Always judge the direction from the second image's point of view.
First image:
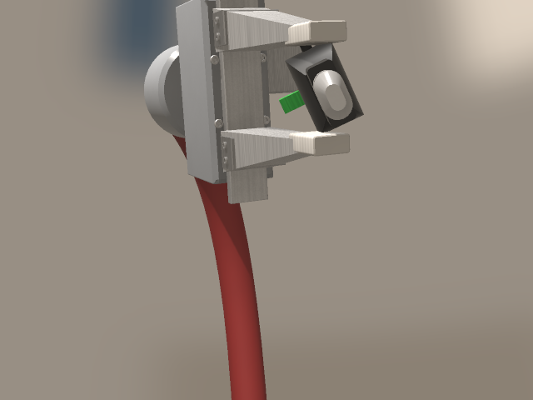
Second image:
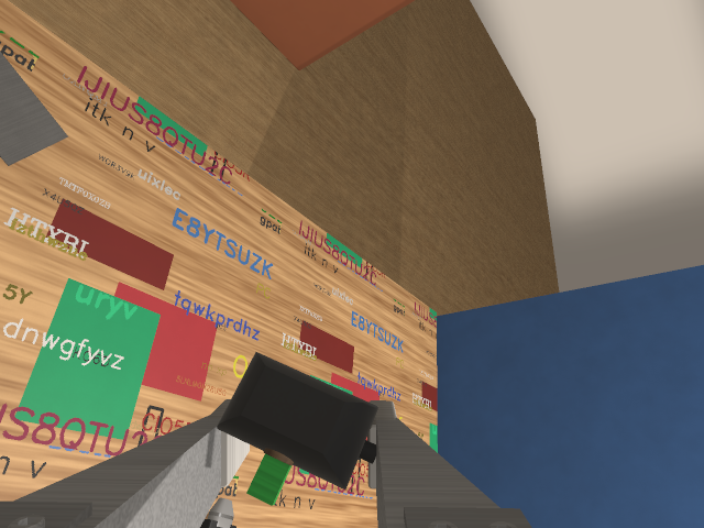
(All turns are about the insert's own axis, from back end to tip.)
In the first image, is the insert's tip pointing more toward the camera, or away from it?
Toward
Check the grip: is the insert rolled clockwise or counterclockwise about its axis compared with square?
Clockwise
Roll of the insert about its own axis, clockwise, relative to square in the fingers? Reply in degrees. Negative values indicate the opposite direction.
23
